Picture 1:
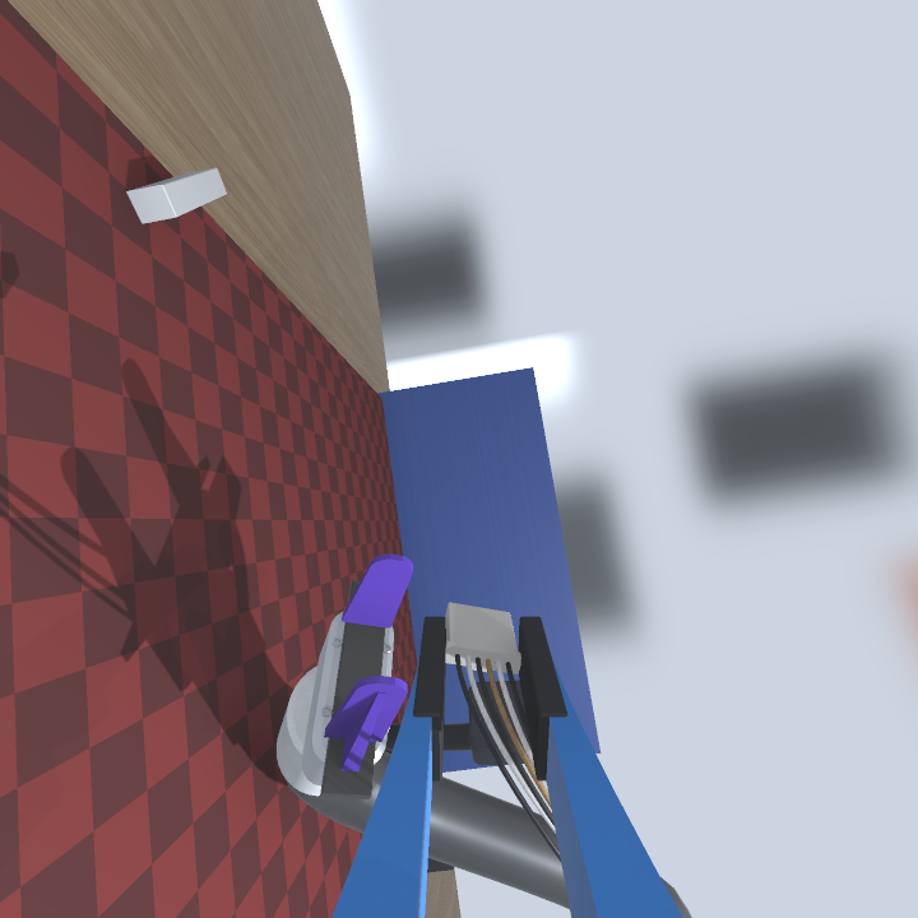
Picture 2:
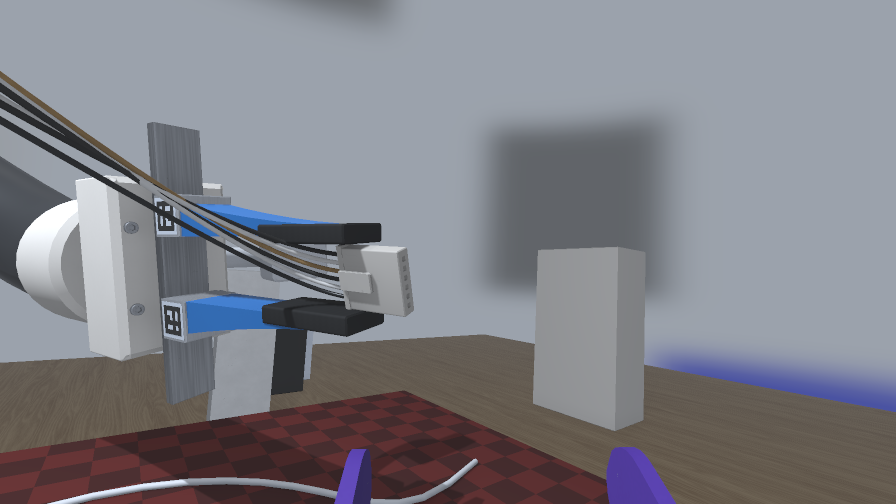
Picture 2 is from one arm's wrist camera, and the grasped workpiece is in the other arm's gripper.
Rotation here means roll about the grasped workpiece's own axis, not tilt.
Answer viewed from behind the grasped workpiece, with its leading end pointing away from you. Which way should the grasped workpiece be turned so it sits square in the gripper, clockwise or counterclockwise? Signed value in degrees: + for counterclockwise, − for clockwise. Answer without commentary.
12

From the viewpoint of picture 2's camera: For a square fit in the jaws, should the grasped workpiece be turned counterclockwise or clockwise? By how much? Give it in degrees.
Clockwise, 12°

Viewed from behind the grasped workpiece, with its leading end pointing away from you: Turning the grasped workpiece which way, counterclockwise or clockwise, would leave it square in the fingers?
Counterclockwise
